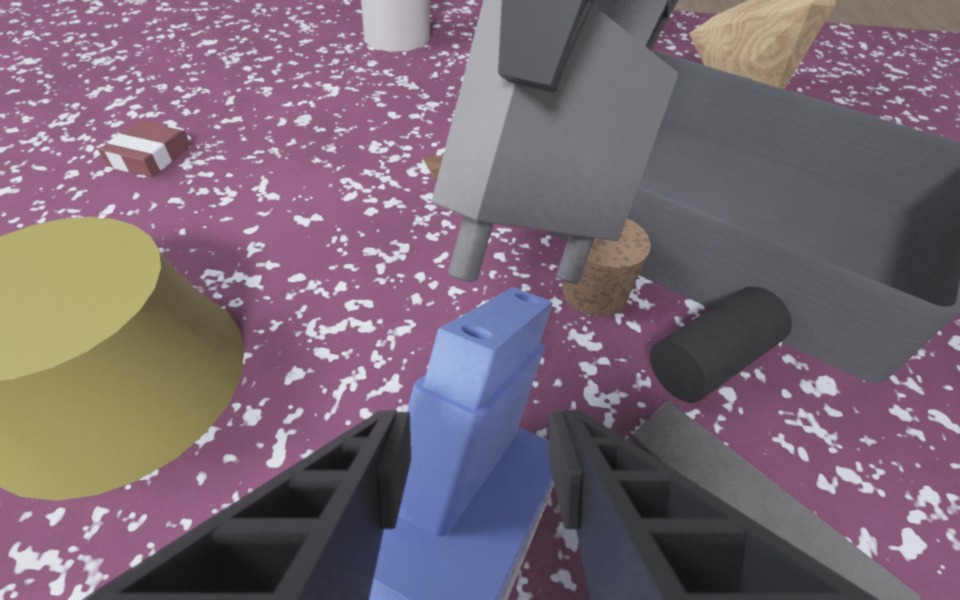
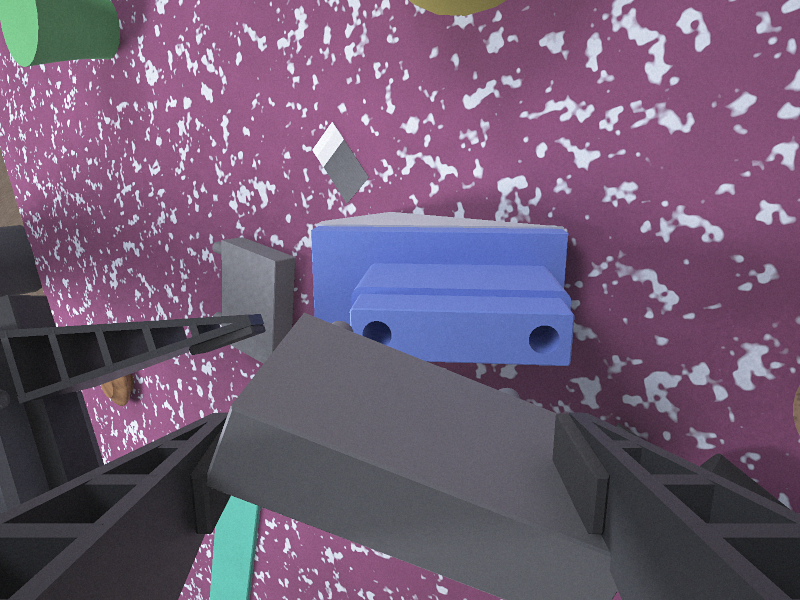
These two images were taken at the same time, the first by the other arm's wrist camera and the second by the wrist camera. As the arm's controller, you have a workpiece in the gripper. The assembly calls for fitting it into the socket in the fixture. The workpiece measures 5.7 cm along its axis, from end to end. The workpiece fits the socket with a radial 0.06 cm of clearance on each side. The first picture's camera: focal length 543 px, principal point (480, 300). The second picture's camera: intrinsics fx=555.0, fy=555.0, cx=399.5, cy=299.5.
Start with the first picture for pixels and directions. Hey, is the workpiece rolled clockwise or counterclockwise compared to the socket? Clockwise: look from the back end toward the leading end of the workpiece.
Clockwise
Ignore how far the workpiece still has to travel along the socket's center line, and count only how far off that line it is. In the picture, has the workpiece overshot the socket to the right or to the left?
It has overshot to the right.
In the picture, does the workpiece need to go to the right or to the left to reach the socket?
It needs to go to the left.
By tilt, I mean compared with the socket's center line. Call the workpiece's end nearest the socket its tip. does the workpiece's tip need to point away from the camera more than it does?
yes
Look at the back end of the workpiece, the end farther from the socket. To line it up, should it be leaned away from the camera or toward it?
Toward it
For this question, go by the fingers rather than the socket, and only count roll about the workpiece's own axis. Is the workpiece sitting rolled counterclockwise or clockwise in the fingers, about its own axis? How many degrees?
Clockwise, 22°
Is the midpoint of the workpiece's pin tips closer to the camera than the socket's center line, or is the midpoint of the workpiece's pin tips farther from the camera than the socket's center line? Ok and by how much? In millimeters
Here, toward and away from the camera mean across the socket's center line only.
Closer, 9 mm
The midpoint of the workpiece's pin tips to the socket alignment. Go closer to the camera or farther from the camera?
Farther
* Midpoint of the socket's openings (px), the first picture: (505, 312)
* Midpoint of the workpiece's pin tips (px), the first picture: (521, 279)
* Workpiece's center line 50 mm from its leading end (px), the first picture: (589, 61)
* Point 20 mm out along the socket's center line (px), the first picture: (527, 239)
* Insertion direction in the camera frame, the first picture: [-0.27, 0.92, 0.29]
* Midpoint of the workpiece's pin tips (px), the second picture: (423, 366)
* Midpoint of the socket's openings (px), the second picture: (459, 337)
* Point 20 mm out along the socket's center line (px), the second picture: (460, 367)
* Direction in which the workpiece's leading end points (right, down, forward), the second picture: [0.05, -0.26, 0.96]
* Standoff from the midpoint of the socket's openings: 12 mm
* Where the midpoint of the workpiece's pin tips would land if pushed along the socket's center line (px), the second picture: (426, 348)
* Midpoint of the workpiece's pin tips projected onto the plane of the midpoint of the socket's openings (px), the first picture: (507, 324)
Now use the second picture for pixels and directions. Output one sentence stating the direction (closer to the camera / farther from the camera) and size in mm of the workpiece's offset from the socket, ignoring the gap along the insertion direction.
The workpiece is 3 mm farther from the camera.
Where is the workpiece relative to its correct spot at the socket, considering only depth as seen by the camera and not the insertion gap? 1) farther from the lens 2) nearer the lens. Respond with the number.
1
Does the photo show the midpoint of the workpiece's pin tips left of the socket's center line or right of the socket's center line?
Left
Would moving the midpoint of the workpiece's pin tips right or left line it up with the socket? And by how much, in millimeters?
Right, 8 mm
